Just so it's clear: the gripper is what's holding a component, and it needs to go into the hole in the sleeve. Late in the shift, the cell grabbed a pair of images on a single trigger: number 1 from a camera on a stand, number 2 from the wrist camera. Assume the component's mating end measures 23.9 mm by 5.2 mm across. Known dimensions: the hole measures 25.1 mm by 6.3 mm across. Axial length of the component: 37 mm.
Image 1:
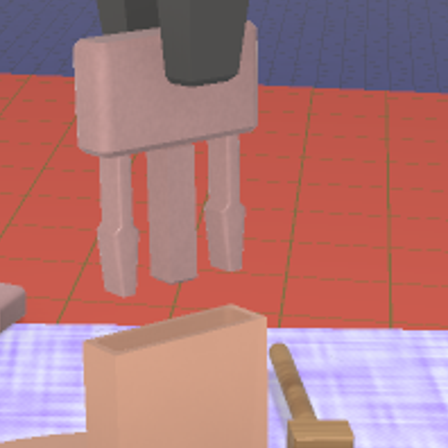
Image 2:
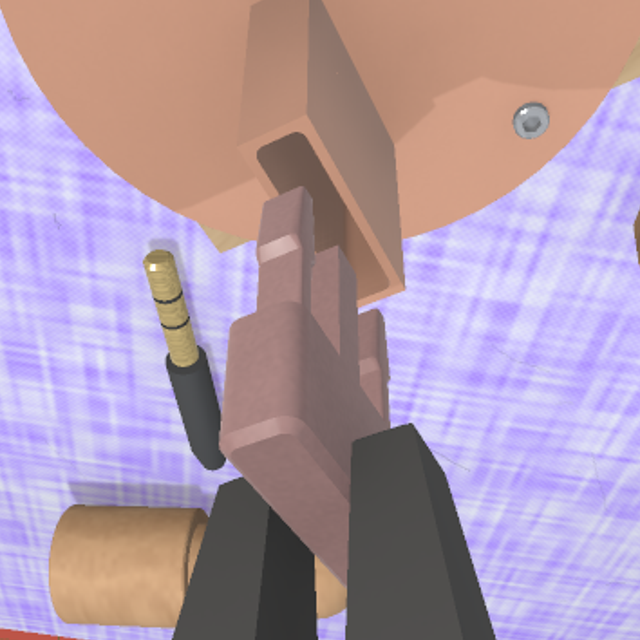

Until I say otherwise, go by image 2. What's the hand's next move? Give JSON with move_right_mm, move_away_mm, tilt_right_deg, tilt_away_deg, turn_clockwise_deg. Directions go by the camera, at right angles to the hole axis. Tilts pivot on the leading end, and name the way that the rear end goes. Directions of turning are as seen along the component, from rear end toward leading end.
{"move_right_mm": 0.0, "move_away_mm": 0.0, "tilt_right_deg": 0, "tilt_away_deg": 0, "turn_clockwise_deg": 0}
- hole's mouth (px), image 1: [175, 328]
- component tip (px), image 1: [174, 279]
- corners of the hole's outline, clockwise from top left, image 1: [93, 341], [229, 307], [255, 316], [117, 352]
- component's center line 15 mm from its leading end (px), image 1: [171, 180]
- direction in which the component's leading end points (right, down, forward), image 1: [0.06, 0.95, 0.31]
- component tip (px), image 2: [327, 265]
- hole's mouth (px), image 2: [327, 223]
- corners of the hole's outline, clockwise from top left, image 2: [251, 151], [301, 128], [393, 286], [348, 303]
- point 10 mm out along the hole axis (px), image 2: [327, 278]
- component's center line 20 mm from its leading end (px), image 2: [327, 391]
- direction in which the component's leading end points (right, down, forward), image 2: [0.00, -0.79, 0.62]
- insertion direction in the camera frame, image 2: [0.00, -0.79, 0.62]
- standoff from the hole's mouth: 8 mm
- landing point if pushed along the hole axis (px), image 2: [327, 223]
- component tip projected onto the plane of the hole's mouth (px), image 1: [175, 328]
